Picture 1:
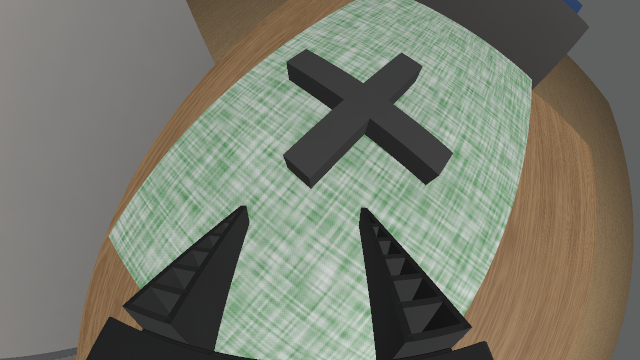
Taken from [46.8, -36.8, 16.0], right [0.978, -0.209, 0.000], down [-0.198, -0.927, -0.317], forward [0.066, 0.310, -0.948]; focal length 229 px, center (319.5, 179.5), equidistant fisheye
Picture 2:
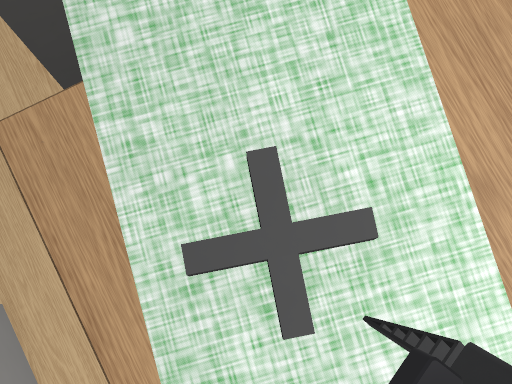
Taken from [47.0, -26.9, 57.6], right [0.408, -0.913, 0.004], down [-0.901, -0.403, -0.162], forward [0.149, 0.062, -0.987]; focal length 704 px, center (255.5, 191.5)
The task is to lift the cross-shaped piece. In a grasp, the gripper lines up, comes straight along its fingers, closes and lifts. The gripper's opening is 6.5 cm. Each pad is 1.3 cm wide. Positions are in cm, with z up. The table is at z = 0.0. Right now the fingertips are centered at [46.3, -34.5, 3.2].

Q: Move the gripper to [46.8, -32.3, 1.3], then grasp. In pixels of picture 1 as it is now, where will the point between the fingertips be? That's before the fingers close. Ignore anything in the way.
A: [306, 187]

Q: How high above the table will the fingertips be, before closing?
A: 1.3 cm

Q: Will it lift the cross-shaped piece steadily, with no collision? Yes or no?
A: No

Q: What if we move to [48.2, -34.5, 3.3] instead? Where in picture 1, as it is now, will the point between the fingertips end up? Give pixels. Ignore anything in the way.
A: [335, 209]

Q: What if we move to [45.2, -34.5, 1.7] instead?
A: [287, 223]
